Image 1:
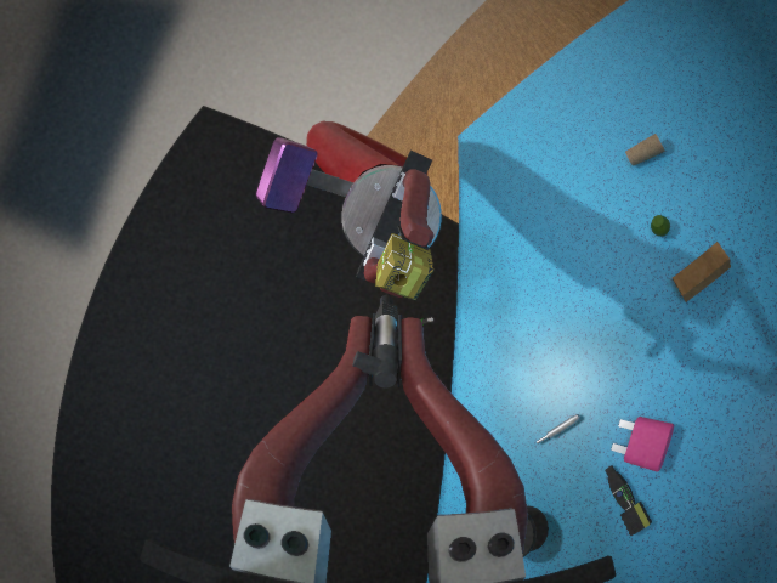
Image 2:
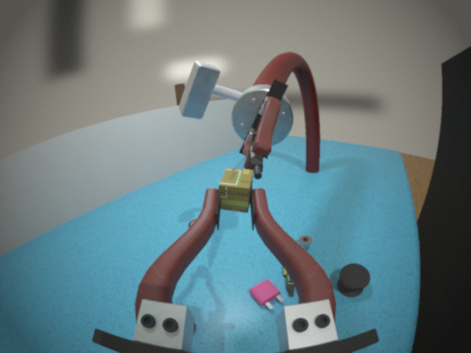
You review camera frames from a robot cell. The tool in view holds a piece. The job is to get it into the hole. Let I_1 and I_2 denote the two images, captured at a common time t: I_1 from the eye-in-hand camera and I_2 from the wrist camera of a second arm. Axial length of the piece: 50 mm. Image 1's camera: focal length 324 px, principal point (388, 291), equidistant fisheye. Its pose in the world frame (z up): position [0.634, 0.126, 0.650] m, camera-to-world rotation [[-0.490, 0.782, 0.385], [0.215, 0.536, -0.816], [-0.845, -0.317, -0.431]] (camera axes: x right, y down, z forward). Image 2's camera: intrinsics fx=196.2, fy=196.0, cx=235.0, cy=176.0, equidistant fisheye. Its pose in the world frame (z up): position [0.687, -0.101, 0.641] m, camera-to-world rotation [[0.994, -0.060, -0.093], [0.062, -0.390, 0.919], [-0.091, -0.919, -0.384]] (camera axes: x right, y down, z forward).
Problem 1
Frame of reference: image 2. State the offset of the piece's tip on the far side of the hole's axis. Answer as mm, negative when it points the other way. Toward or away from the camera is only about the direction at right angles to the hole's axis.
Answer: -3.2
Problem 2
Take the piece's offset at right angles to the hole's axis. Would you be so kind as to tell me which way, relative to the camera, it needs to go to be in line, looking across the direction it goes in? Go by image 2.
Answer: Away from the camera
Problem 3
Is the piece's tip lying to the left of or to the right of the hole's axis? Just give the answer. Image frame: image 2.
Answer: Right
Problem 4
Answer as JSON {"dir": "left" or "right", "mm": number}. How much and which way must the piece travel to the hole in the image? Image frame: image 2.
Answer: {"dir": "left", "mm": 10.7}
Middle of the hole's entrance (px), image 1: (400, 280)
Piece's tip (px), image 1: (386, 300)
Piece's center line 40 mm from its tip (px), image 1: (385, 359)
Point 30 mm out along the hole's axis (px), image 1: (401, 330)
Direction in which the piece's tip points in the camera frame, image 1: [0.00, -0.44, 0.90]
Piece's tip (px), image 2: (257, 176)
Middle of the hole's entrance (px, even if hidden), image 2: (240, 176)
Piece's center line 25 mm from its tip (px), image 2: (256, 156)
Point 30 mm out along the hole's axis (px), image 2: (247, 155)
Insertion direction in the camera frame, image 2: [-0.19, 0.56, -0.81]
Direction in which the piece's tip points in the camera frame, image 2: [-0.04, 0.61, -0.79]
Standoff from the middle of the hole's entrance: 0.6 mm
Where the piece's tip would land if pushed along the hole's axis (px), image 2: (257, 176)
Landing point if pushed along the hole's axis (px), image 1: (386, 299)
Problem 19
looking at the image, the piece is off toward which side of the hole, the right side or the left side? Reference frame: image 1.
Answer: the left side
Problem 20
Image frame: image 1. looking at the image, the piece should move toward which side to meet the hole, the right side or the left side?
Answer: the right side
